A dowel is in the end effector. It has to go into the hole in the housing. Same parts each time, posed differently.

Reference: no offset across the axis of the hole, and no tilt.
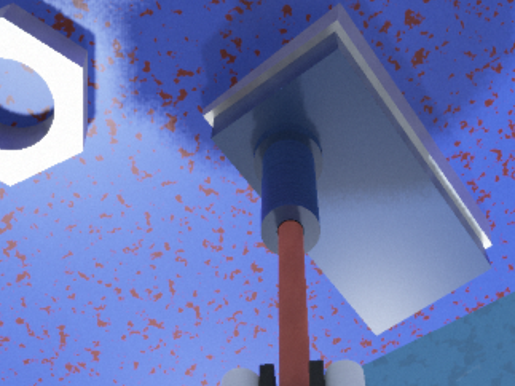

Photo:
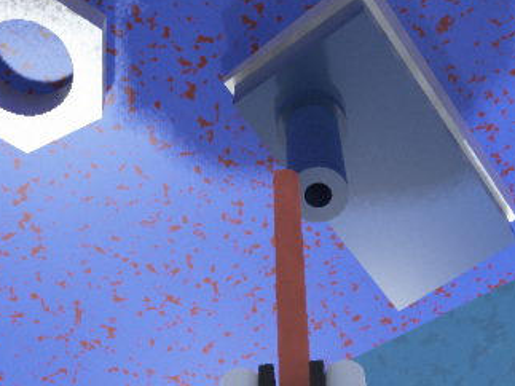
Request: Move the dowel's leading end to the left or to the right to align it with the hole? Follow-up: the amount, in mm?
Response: 5.9 mm right
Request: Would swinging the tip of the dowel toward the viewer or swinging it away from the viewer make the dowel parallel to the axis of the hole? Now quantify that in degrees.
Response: 13° away
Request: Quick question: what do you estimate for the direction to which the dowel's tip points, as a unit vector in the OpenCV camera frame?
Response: [-0.06, -0.73, 0.68]

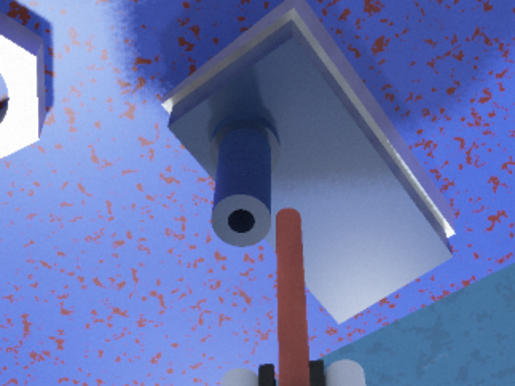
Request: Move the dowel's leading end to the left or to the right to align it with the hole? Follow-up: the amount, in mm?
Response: 9.3 mm left
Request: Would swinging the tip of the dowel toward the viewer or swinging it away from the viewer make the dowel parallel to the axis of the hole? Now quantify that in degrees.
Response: 2° away
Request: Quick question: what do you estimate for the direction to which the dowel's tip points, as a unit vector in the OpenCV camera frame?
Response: [-0.06, -0.60, 0.80]

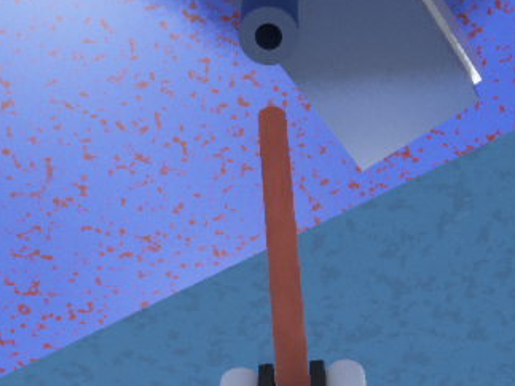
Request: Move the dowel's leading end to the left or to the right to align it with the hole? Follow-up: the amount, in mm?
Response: 1.2 mm left
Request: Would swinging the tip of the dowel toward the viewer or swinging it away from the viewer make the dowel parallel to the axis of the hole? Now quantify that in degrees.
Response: 24° away
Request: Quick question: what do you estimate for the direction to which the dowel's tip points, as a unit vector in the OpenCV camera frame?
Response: [-0.09, -0.90, 0.43]
